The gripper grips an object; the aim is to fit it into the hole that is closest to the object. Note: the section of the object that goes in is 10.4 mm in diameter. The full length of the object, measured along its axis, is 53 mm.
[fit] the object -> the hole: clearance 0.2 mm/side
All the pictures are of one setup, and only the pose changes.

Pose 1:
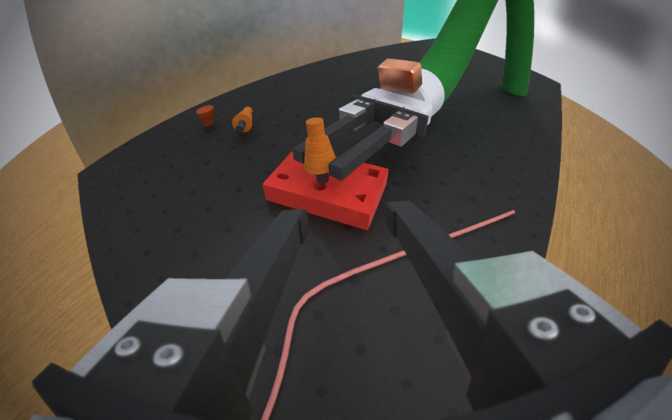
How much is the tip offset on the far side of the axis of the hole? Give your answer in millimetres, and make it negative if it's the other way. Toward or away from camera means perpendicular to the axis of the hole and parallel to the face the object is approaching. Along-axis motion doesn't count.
+1.3
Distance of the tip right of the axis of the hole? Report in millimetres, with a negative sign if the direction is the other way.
+2.4
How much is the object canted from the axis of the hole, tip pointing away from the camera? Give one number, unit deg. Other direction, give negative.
-4
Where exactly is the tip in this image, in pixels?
[322, 180]

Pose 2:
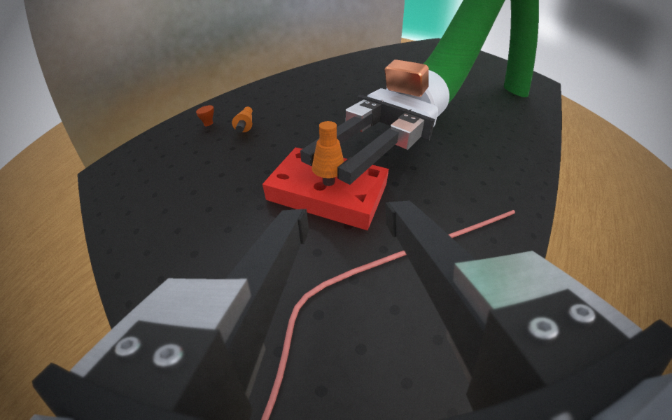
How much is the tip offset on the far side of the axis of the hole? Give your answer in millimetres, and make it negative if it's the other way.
+1.1
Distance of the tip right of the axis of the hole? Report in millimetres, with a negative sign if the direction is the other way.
+7.3
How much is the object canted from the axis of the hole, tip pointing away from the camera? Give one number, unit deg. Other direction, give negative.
0
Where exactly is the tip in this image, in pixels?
[328, 182]

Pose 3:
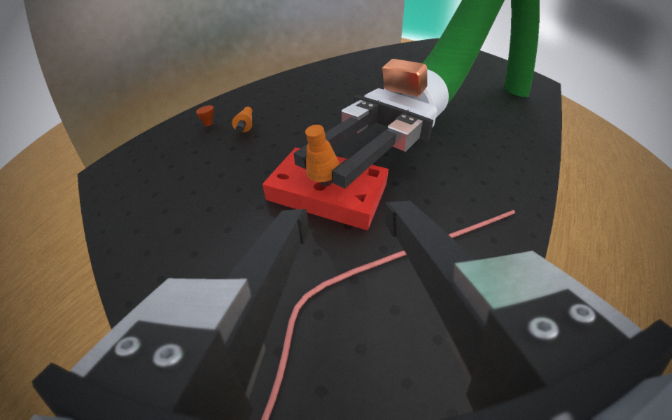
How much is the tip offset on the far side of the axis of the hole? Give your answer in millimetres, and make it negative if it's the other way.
-3.2
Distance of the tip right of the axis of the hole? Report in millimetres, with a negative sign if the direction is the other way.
+5.1
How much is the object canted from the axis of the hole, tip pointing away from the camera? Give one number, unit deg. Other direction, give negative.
+8
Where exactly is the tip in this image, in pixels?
[326, 181]

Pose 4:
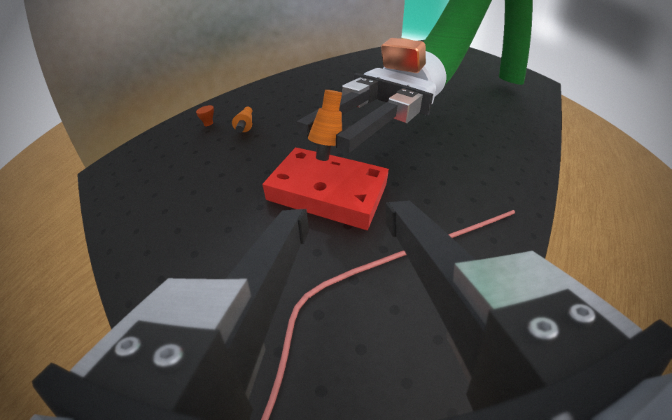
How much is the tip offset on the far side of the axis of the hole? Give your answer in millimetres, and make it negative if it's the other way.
+3.2
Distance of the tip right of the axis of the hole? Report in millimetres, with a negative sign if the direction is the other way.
+2.5
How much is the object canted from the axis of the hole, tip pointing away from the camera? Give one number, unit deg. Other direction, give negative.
-15
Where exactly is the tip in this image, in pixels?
[322, 158]

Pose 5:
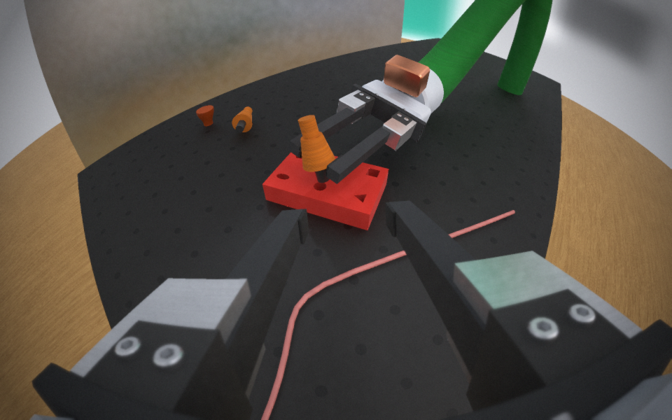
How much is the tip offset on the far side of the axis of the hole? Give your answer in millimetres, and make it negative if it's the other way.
-1.6
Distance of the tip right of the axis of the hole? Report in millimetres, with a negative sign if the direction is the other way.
+3.3
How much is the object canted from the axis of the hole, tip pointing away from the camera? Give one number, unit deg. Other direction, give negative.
-11
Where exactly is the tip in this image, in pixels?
[323, 179]

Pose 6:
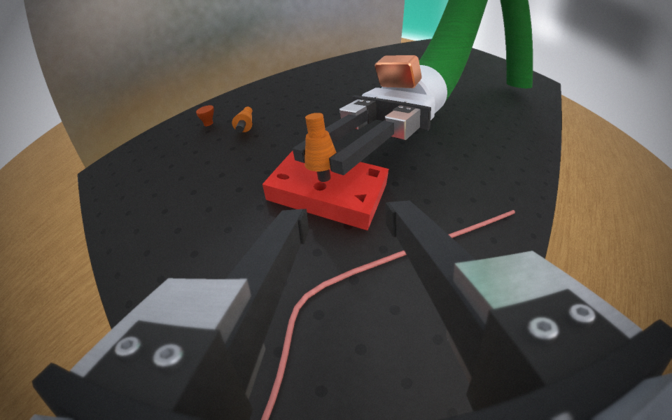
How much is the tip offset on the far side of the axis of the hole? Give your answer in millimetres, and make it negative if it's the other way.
-3.4
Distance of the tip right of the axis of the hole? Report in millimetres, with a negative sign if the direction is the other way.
+3.8
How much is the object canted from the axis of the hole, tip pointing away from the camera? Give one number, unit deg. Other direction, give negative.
-6
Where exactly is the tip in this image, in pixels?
[324, 178]

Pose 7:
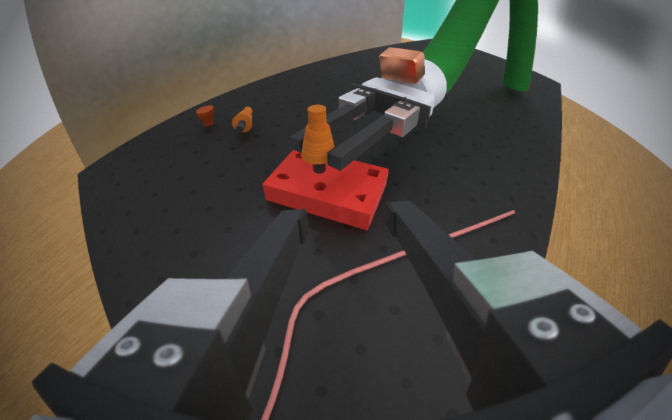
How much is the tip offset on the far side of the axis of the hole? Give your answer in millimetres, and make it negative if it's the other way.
0.0
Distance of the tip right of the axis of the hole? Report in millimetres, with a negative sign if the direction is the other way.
0.0
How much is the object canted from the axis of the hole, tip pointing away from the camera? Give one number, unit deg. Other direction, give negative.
0
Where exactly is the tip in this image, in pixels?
[319, 169]

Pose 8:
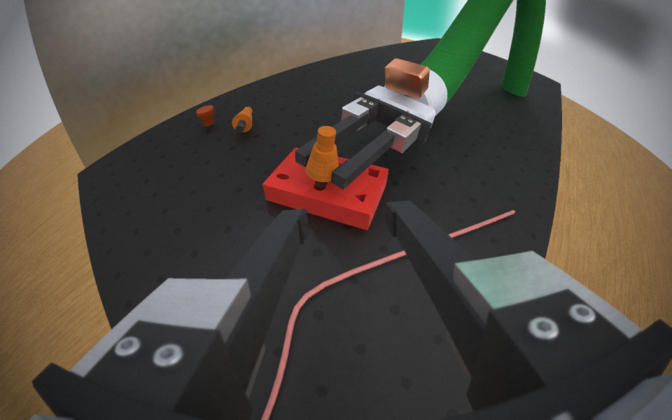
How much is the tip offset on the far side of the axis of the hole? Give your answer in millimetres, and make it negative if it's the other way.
+1.0
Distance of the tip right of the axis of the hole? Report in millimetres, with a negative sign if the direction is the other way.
+1.0
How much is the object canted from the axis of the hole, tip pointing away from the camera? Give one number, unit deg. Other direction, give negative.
+7
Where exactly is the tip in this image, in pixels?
[321, 182]
